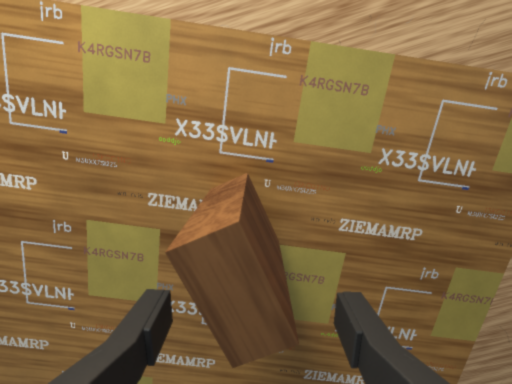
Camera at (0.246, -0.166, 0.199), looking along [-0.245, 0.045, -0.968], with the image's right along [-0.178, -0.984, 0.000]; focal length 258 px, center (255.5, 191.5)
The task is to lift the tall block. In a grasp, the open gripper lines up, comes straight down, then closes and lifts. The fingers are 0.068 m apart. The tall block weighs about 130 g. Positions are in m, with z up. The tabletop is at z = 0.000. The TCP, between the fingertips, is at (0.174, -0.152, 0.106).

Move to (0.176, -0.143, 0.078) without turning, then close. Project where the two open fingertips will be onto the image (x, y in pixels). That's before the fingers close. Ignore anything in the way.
(170, 268) and (300, 270)

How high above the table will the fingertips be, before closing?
0.078 m

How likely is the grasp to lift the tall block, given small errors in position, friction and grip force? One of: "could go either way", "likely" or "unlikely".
likely
